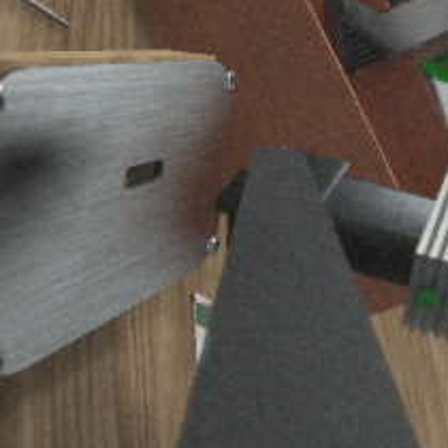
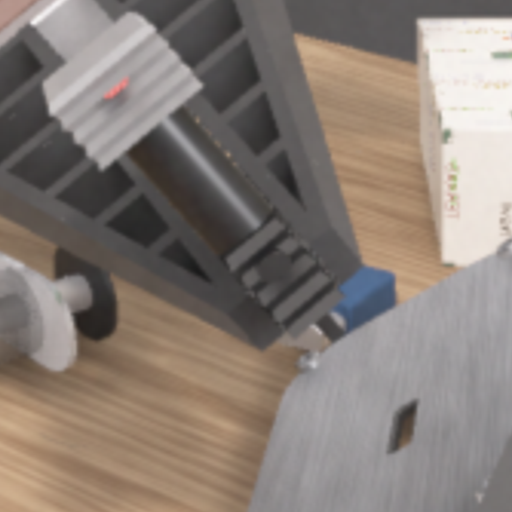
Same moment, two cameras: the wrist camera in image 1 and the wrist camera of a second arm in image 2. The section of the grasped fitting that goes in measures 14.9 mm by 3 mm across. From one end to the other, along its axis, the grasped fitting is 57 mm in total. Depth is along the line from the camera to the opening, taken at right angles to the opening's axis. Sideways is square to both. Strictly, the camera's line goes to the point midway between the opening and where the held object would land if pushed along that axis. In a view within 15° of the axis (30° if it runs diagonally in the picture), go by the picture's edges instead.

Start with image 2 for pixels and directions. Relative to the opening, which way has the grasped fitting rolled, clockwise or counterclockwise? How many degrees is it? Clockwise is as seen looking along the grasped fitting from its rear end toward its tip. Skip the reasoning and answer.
20.5° counterclockwise

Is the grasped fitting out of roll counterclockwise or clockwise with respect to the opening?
Counterclockwise

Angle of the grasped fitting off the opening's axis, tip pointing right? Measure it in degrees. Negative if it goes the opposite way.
4.3

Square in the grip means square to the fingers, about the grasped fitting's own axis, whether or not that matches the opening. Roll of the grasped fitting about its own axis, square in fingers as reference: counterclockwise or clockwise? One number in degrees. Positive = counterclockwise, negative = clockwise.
0.0
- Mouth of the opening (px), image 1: (144, 173)
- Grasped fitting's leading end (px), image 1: (228, 189)
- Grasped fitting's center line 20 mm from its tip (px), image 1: (312, 212)
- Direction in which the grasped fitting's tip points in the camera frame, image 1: [-0.92, -0.25, 0.32]
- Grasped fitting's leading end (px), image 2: (331, 328)
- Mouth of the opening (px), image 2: (402, 426)
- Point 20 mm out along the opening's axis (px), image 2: (335, 336)
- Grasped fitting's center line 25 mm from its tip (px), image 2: (231, 215)
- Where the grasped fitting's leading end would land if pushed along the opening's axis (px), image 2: (404, 426)
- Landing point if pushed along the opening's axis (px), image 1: (145, 172)

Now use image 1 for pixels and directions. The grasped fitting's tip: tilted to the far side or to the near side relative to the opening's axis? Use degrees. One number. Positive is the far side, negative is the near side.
-2.3
